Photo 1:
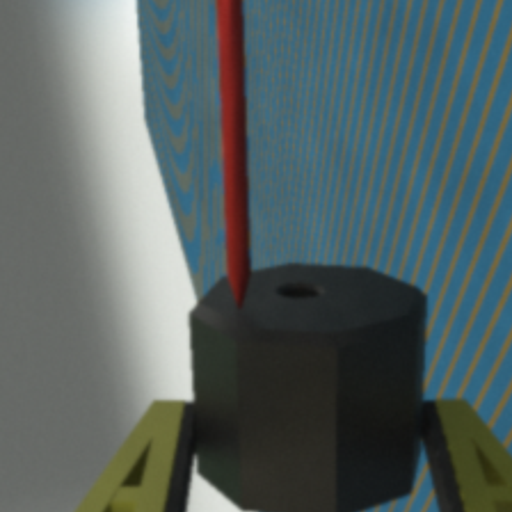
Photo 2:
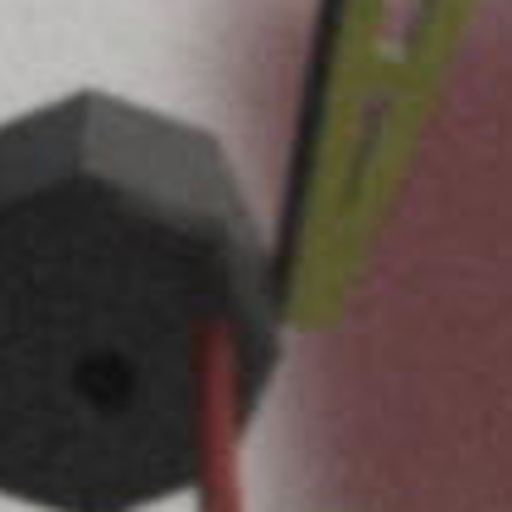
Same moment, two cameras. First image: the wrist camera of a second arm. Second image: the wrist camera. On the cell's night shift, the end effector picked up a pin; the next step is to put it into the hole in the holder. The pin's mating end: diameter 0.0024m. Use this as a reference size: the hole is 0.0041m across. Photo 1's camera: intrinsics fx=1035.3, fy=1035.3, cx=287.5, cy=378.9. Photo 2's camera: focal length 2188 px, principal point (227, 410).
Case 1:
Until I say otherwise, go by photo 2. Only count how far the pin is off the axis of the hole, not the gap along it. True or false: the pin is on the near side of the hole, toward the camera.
True
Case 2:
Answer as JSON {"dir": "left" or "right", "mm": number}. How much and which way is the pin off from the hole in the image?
{"dir": "right", "mm": 6.8}
